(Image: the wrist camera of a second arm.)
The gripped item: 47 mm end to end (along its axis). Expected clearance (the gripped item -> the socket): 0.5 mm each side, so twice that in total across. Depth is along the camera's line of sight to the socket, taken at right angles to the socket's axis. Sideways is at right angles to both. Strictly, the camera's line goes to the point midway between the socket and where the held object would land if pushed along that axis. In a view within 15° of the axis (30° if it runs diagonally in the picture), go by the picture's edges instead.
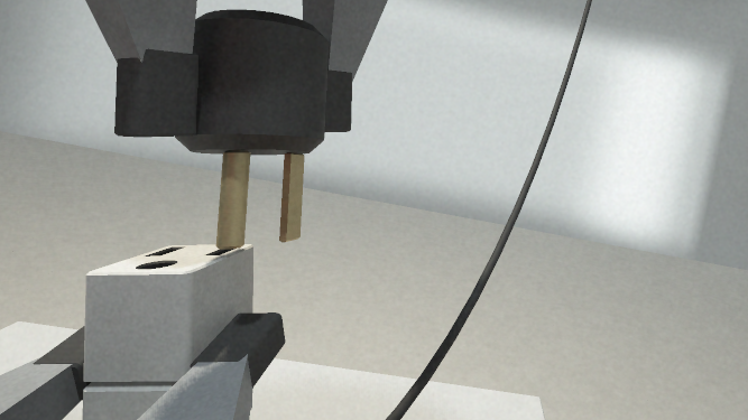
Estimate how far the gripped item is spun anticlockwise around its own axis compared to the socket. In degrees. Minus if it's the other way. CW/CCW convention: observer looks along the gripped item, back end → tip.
0
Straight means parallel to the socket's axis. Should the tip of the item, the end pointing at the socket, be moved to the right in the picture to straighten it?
Yes
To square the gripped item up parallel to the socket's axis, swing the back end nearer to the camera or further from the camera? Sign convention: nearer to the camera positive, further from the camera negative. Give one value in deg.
5
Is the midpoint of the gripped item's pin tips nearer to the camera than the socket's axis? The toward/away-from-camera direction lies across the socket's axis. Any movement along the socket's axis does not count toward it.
yes
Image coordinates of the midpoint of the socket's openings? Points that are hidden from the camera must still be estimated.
[178, 257]
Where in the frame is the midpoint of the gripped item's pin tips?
[247, 244]
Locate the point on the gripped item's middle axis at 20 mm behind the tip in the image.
[253, 147]
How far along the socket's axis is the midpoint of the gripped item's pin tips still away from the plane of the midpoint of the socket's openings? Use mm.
3 mm
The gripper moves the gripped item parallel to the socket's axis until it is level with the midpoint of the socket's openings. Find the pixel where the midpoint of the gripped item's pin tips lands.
[247, 257]
